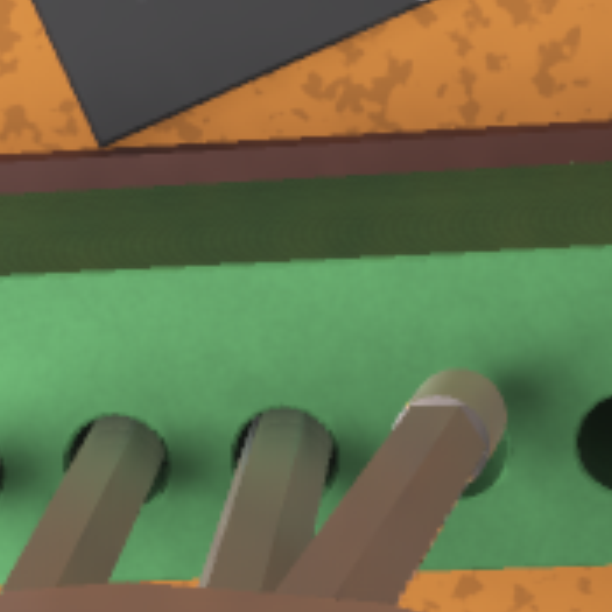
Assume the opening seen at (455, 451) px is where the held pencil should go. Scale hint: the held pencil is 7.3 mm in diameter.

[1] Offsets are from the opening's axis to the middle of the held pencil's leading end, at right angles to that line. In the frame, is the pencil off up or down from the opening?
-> up
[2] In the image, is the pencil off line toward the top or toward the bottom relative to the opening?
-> Toward the top
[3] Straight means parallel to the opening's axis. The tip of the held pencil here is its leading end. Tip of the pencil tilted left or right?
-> Right
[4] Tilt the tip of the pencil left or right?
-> Left
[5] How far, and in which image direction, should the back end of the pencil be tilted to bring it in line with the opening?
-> 8.8° to the right
